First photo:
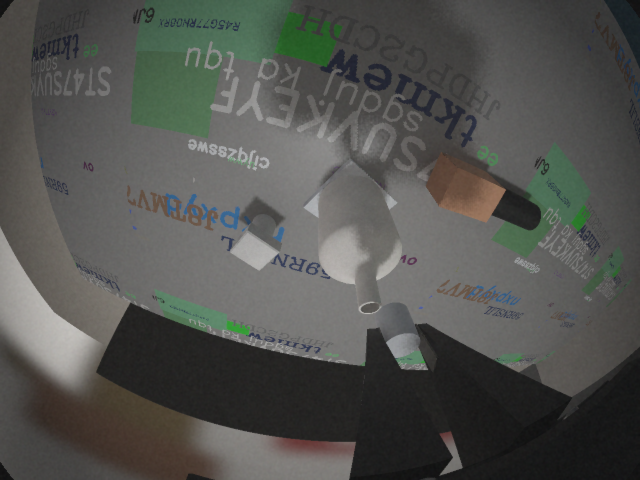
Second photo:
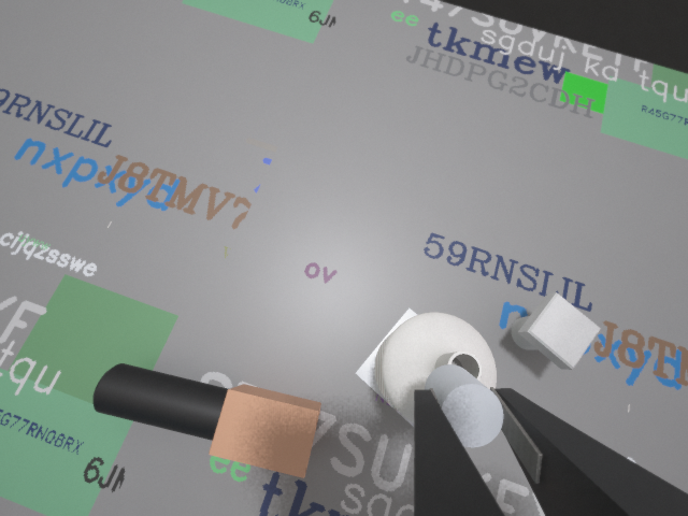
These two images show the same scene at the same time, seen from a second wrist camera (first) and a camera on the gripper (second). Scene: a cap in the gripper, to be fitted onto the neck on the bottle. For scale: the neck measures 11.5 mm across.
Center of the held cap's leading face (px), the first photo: [391, 315]
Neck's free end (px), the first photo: [370, 308]
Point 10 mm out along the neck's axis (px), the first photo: [373, 326]
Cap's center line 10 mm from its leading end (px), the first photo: [396, 330]
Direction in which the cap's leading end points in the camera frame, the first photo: [0.00, -0.44, 0.90]
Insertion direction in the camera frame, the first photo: [-0.01, -0.67, 0.74]
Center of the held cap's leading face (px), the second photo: [450, 390]
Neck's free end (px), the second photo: [465, 368]
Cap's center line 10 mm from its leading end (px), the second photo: [460, 402]
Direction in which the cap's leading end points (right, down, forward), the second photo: [0.01, 0.05, 1.00]
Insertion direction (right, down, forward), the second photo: [0.02, 0.31, 0.95]
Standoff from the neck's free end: 8.2 mm
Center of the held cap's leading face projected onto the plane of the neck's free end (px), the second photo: [443, 388]
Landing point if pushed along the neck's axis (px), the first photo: [388, 300]
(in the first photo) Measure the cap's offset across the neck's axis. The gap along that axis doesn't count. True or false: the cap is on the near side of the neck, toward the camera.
True
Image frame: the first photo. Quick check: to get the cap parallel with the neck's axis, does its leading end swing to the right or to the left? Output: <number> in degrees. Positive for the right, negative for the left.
4
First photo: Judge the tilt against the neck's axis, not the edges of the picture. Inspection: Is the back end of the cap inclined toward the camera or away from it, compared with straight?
The back end is inclined 15° toward the camera.
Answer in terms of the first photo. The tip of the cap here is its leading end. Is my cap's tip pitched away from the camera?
Yes.
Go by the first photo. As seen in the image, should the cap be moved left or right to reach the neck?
Left
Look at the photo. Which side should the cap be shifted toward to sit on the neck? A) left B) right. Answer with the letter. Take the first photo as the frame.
A
